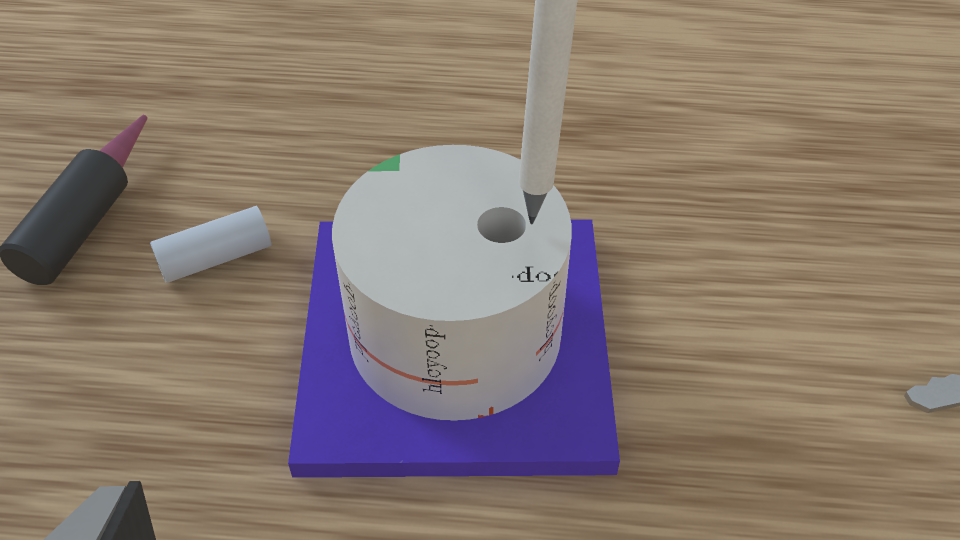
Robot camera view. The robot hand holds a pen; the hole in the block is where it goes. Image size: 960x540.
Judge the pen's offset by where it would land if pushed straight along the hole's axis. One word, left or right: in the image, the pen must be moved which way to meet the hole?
left
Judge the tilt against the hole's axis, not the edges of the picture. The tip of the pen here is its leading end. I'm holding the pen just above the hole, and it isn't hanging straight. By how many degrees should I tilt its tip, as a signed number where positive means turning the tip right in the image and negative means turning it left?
2°
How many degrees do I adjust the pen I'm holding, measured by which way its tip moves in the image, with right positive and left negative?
2°
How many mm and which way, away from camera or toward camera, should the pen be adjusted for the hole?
1.6 mm away from the camera.
